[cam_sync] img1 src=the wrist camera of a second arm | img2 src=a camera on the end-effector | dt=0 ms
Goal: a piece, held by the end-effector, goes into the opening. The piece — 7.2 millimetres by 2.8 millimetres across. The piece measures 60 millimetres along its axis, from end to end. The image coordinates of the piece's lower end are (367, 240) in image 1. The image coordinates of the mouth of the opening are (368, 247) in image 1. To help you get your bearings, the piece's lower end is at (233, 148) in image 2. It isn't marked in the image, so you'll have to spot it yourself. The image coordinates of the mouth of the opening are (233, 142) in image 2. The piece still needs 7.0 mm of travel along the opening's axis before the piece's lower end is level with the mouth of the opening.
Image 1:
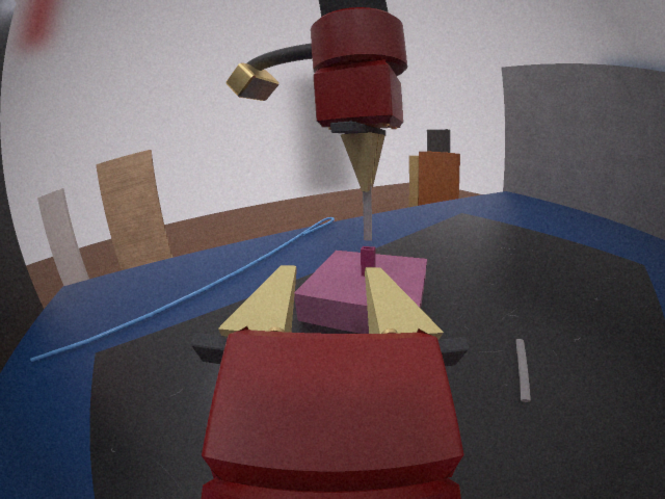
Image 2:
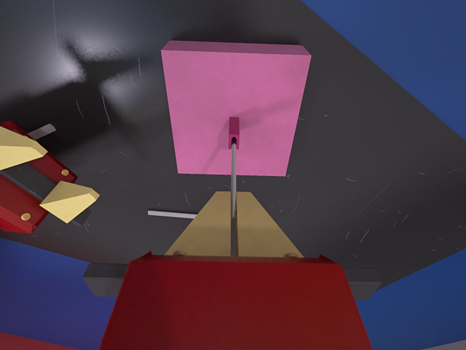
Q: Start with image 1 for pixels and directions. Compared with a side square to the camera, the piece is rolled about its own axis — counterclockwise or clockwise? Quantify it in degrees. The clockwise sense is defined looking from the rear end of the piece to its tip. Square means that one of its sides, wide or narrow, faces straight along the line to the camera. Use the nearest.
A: Hard to tell from this view: somewhere between 29 degrees clockwise and 28 degrees counterclockwise. A closer look or another angle would help.
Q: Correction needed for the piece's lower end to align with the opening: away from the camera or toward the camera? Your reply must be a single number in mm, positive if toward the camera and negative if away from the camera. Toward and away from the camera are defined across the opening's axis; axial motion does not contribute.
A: 0
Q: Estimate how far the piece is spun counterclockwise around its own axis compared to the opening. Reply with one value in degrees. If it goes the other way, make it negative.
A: 0
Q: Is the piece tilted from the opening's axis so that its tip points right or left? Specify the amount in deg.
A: 0 degrees
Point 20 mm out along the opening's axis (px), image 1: (367, 225)
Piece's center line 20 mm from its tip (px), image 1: (367, 216)
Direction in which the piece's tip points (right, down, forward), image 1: [0.06, 0.92, 0.38]
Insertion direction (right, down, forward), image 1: [0.06, 0.93, 0.37]
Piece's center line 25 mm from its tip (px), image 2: (233, 172)
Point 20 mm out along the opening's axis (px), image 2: (233, 160)
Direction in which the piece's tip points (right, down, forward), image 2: [0.01, -0.64, 0.77]
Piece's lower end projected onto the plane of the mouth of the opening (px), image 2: (233, 142)
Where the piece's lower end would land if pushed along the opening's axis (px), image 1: (368, 247)
